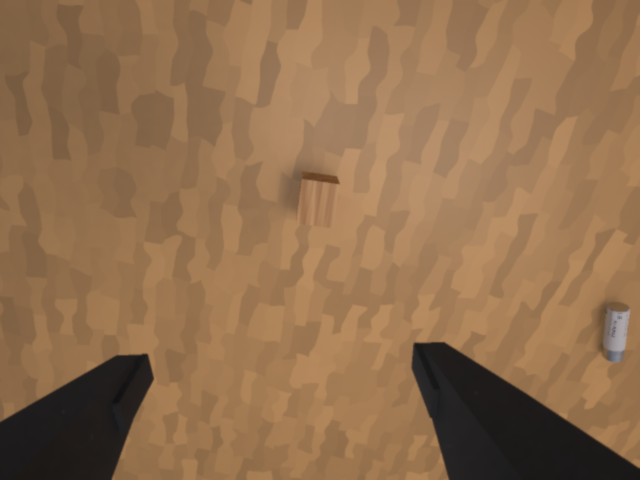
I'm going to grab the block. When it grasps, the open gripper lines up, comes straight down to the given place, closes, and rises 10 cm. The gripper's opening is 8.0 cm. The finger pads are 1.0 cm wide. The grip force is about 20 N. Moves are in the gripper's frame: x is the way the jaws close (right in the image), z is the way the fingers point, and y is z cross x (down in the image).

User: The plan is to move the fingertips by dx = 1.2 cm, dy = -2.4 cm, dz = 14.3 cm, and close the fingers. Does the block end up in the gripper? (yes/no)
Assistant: yes

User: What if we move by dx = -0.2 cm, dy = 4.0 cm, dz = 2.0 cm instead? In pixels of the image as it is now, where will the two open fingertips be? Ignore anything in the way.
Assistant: (186, 412) and (388, 403)
